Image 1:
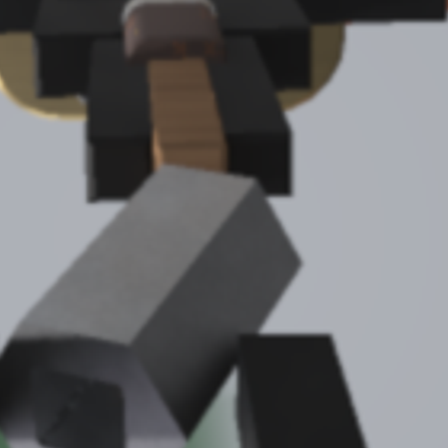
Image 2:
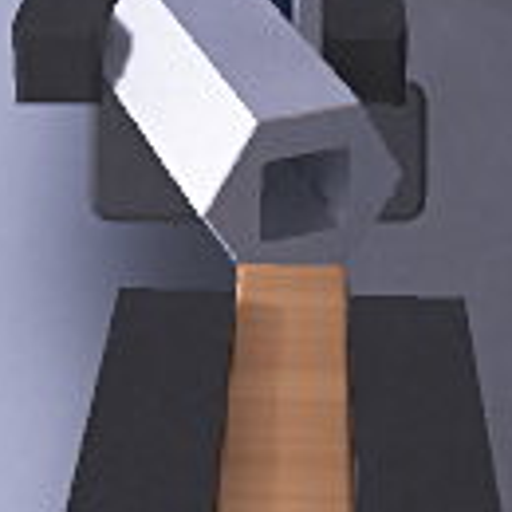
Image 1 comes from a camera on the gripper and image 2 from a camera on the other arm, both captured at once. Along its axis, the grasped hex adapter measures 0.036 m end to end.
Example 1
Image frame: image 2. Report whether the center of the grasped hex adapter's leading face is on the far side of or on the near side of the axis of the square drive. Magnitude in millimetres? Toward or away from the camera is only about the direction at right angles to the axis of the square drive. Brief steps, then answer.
Leading end at [305, 194], square drive at [291, 310]
Gap along the axis ≈ 27.0 mm
Pushed straight on, it lands at [303, 308]
Its miss has a component of 2.3 px to the near side
Scale that way ≈ 10.24 px/mm
Offset = 2.3 / 10.24 = 0.2 mm
Final answer: 0.2 mm to the near side
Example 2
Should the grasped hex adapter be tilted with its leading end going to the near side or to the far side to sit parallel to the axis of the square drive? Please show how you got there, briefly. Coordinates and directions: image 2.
Leading end at [305, 194]
30 mm back along its center line: [201, 62]
If it were straight, that would be at [307, 99]
The difference has a component of 43.0 px to the near side
At about 8.19 px/mm, that's 43.0 / 8.19 = 5.3 mm
Its back end leans asin(5.3 / 30) = 10° that way, so its leading end points to the far side
Final answer: Near side
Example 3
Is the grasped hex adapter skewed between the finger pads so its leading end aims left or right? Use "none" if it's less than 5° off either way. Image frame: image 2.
Right
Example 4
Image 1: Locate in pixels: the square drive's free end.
[191, 177]
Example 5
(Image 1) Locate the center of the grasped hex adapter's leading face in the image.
[210, 245]
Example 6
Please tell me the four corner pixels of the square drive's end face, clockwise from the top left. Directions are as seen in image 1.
[160, 149], [221, 148], [221, 205], [162, 207]
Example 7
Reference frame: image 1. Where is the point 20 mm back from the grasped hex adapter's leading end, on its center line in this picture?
[142, 333]
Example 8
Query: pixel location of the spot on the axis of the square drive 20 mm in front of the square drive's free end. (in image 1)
[198, 224]
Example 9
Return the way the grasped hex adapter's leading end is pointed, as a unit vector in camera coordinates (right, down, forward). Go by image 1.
[0.39, -0.46, 0.79]
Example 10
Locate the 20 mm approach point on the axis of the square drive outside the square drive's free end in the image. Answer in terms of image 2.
[294, 223]
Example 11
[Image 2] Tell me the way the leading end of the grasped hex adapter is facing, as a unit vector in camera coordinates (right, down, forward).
[0.42, 0.49, -0.76]
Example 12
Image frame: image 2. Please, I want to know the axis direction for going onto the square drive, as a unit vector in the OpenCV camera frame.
[0.02, 0.35, -0.93]
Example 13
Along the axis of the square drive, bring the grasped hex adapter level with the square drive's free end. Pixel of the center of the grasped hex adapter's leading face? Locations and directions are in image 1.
[199, 179]
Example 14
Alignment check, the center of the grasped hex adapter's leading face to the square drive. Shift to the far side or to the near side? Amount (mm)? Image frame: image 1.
0.4 mm to the near side
